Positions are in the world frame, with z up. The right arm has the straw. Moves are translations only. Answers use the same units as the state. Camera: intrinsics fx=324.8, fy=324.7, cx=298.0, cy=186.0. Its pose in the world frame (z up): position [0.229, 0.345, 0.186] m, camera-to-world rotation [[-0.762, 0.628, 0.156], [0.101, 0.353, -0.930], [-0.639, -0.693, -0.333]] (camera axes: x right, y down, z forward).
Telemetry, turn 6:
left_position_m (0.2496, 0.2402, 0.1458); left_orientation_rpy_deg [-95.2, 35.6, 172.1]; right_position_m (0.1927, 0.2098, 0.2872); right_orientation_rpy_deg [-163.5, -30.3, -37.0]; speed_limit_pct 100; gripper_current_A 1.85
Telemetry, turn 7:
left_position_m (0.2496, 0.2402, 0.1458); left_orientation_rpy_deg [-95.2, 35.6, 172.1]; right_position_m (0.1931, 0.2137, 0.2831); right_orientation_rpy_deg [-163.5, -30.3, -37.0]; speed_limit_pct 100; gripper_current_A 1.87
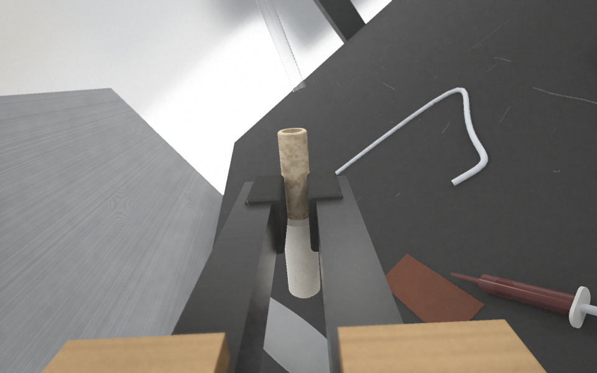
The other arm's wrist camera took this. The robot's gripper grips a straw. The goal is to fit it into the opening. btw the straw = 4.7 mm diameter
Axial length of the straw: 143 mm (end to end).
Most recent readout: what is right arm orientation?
[-163.5, -30.3, -37.0]

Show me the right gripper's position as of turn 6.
(0.1927, 0.2098, 0.2872)
